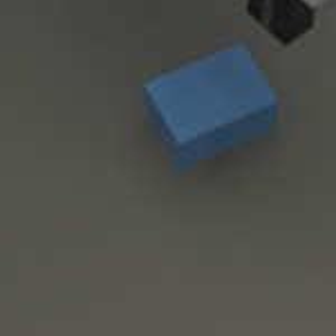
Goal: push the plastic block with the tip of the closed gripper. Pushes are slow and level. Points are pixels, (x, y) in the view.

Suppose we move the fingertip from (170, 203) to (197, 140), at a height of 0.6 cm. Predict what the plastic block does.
It slides, and turns clockwise by about 10° (seen from above).
